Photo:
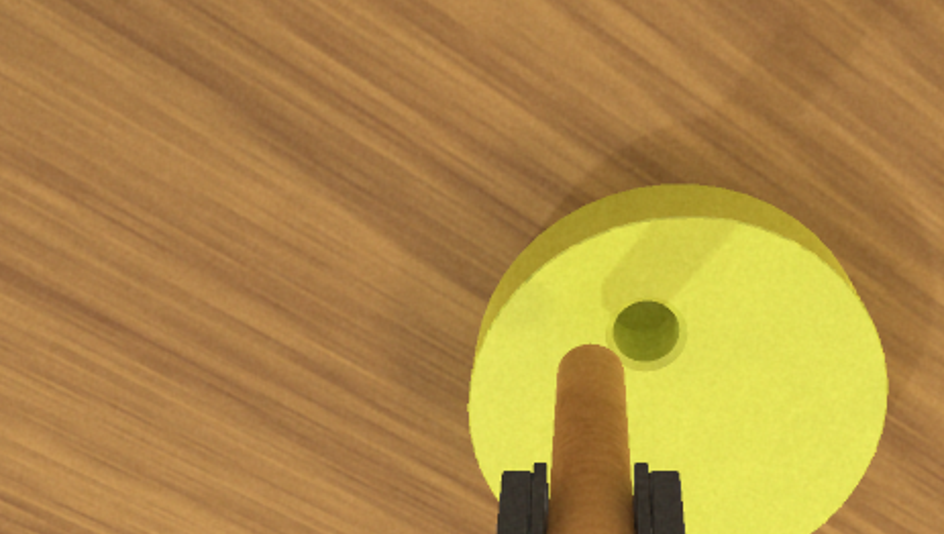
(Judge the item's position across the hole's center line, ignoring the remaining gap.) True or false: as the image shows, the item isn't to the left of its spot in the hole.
False
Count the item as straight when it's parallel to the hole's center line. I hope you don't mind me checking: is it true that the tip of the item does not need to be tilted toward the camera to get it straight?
No
